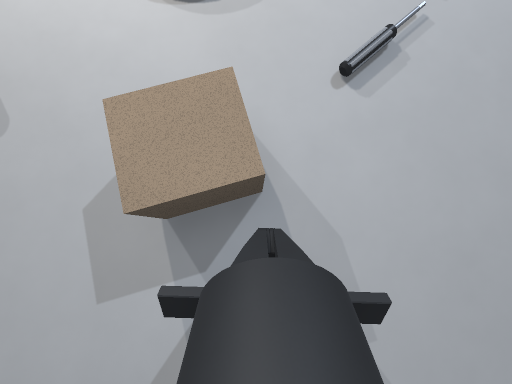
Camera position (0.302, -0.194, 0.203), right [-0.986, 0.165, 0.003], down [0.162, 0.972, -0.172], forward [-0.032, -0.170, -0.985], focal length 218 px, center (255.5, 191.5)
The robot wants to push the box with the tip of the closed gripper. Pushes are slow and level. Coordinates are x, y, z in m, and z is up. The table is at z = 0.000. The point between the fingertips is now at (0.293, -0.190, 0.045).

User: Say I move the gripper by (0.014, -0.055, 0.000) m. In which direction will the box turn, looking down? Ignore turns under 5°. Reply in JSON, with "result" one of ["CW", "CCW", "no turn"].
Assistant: {"result": "CCW"}
